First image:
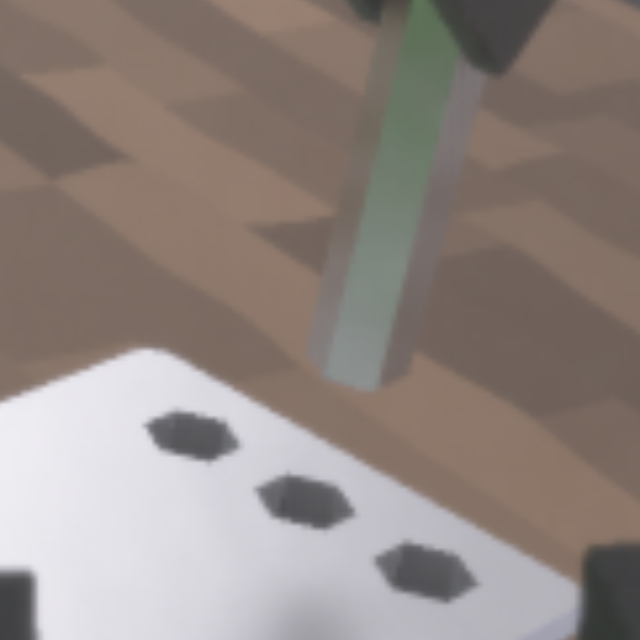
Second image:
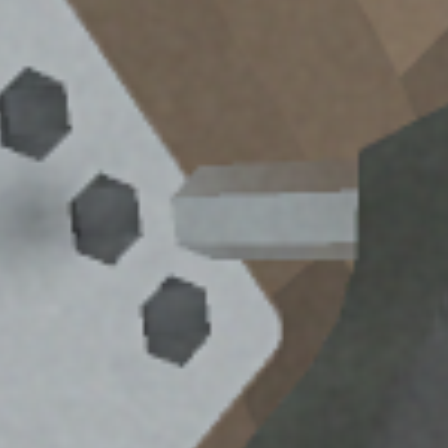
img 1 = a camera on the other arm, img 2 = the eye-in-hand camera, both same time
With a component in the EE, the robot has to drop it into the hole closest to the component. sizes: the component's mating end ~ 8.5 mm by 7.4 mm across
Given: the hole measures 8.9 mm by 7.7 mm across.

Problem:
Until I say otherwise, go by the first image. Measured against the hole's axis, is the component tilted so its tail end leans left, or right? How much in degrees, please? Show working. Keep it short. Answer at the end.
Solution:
Leading end at (355, 368)
20 mm back along its center line: (411, 137)
If it were straight, that would be at (411, 137)
The difference has a component of 0.0 px left
At about 13.28 px/mm, that's 0.0 / 13.28 = 0.0 mm
Its tail end leans asin(0.0 / 20) = 0° that way
Answer: 0 degrees
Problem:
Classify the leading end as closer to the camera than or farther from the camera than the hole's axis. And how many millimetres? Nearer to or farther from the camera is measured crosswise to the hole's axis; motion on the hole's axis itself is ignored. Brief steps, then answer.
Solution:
The first image: leading end at (355, 368), hole at (305, 501)
The second image: leading end at (202, 213), hole at (106, 219)
Let g be the gap along the axis, d the offset away from the first image's camera, and s the offset to the right in the first image
s ≈ 1.5 mm
In the first image it looks 11.3 mm out along the axis: 0.86 g + 0.5 d = 11.3
In the second image it looks -0.3 mm across the axis (down is positive): -0.96 d + 0.3 s = -0.3
Solving: g = 12.7 mm, d = 0.8 mm
Answer: Farther, 0.8 mm
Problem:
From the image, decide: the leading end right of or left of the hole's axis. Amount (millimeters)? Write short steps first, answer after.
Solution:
Leading end at (355, 368), hole at (305, 501)
Gap along the axis ≈ 12.6 mm
Pushed straight in, it lands at (323, 500)
Its miss has a component of 18.0 px right
Scale that way ≈ 11.99 px/mm
Offset = 18.0 / 11.99 = 1.5 mm
Answer: Right, 1.5 mm
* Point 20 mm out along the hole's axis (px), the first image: (355, 287)
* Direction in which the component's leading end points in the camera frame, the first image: [-0.11, 0.80, 0.59]
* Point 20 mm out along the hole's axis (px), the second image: (238, 215)
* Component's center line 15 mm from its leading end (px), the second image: (308, 210)
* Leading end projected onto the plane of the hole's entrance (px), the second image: (120, 215)
